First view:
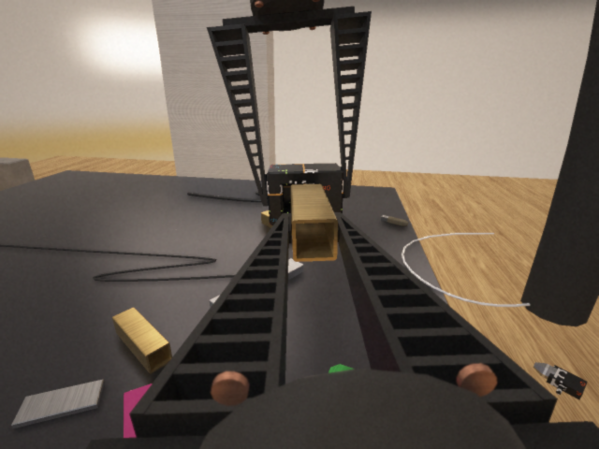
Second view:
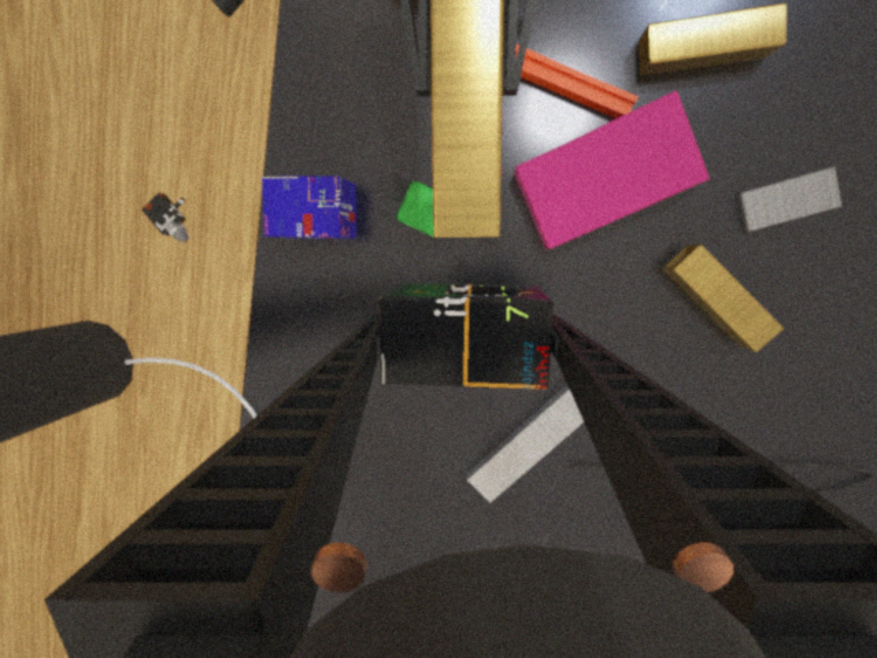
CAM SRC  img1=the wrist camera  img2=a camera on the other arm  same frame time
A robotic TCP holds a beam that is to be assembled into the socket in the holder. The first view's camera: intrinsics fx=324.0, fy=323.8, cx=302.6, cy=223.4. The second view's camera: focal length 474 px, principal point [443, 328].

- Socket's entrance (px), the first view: [297, 200]
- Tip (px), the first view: [306, 199]
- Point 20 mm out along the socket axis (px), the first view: [298, 210]
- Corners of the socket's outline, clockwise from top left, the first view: [282, 186], [312, 185], [313, 214], [283, 215]
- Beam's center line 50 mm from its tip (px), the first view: [312, 227]
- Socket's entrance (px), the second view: [482, 290]
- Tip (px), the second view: [467, 235]
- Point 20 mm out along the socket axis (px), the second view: [484, 229]
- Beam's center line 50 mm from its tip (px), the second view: [467, 62]
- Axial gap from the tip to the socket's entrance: 18 mm
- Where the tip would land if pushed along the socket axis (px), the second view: [466, 292]
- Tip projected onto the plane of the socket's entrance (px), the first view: [305, 192]

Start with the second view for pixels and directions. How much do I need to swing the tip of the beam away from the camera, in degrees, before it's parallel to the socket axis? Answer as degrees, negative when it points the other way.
-2

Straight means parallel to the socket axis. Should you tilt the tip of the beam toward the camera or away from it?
toward

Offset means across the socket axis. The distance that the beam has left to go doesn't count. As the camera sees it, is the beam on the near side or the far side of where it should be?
the near side

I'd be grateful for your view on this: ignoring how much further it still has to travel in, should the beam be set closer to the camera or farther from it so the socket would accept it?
farther

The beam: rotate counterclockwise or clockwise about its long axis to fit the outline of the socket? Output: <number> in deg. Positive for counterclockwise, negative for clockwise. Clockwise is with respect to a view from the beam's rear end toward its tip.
0
